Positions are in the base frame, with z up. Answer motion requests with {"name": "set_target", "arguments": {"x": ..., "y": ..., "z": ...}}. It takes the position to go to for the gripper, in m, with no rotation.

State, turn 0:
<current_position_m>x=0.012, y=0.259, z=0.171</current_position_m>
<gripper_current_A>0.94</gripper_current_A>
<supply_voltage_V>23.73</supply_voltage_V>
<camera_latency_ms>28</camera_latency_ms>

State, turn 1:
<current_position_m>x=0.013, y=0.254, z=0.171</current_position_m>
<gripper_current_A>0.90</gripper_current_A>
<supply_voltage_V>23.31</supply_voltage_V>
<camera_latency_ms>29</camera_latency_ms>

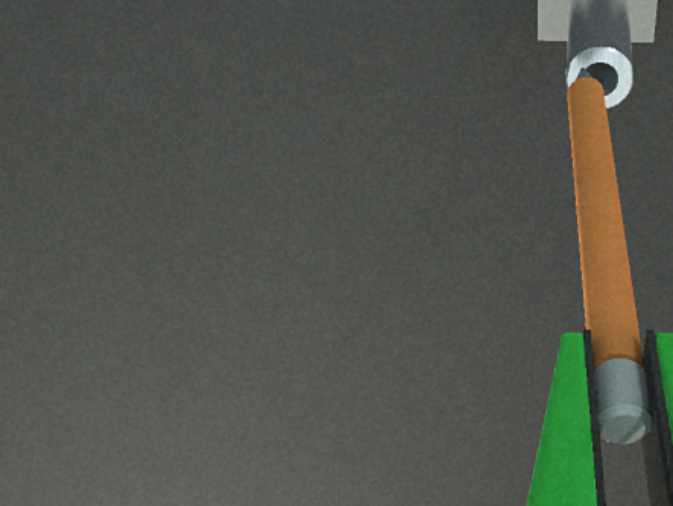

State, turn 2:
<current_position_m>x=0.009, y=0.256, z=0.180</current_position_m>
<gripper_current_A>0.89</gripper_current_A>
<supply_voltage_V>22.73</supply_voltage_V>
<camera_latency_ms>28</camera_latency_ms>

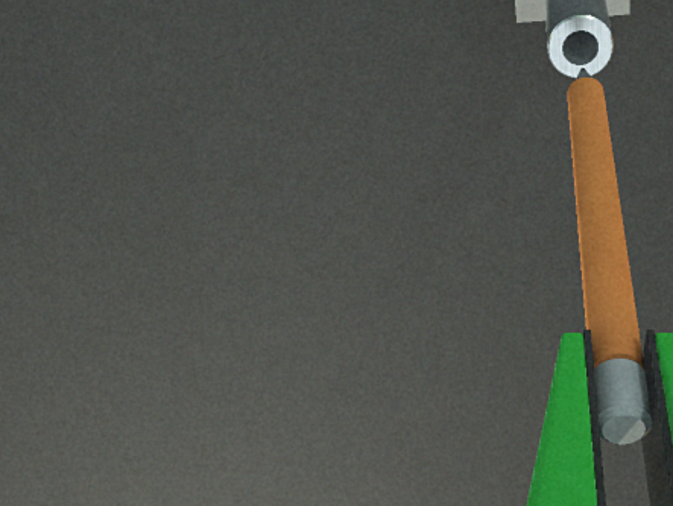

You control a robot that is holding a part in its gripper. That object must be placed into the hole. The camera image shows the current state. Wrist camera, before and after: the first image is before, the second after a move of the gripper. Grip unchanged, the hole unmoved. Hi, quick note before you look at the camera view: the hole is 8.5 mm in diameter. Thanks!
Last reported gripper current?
0.89 A
